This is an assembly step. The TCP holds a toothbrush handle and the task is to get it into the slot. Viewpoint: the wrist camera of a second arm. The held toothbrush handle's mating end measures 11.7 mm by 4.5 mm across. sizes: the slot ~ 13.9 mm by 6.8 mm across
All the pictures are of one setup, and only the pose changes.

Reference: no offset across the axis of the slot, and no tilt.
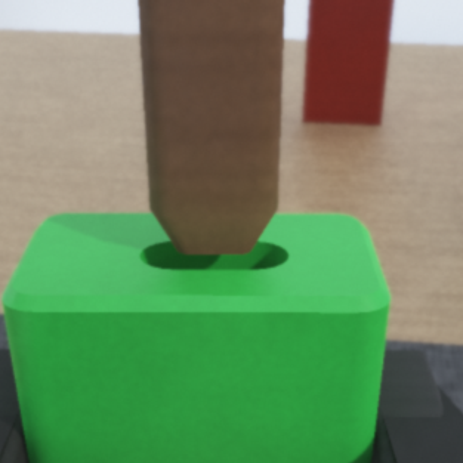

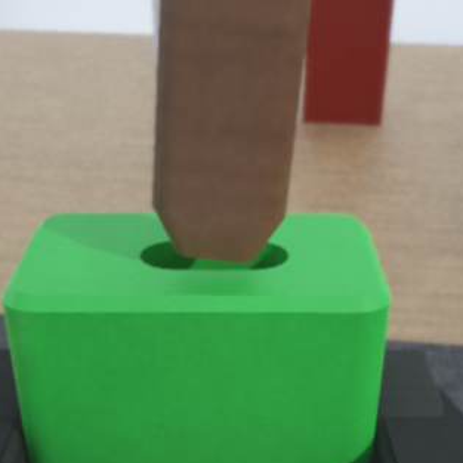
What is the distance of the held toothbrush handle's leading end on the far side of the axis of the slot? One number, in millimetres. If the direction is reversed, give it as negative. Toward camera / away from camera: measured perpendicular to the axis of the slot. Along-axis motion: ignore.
-3.7

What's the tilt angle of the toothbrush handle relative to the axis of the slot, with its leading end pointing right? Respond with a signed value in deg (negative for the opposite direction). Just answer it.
-5

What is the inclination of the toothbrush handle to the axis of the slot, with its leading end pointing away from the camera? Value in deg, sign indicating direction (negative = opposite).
-5

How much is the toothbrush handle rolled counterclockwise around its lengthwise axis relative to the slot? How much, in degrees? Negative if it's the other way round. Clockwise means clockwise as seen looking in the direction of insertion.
-5

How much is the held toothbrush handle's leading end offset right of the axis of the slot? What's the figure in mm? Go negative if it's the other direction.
0.1
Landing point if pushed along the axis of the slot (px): (215, 271)

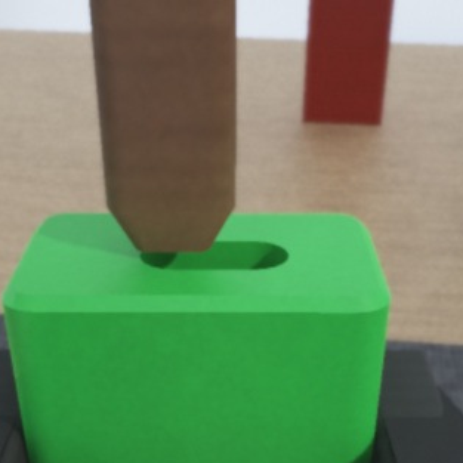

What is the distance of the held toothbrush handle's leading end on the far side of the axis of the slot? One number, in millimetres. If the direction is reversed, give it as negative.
-0.2

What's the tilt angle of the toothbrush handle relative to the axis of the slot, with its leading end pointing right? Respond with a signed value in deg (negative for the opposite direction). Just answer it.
0

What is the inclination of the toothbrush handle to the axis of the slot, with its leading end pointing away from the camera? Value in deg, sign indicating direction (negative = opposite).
0

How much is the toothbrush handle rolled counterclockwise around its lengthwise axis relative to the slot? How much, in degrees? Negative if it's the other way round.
0

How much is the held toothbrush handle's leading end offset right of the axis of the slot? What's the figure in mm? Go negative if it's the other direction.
-3.8
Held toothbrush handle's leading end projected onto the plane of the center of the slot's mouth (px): (173, 256)

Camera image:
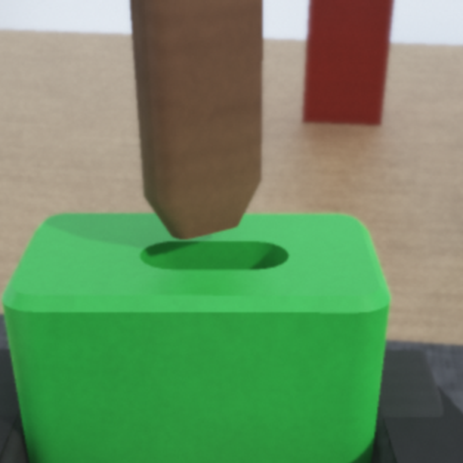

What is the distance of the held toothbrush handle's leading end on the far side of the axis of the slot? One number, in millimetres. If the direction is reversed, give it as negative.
1.3

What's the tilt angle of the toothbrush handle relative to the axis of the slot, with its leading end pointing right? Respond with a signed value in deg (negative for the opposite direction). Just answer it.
1

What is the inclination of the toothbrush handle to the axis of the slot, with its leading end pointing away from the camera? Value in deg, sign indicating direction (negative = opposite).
1

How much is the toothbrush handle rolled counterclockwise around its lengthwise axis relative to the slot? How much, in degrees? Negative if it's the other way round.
32

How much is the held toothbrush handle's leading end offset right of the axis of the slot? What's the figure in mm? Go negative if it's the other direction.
-0.8
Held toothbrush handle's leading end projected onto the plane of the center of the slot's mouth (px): (205, 249)
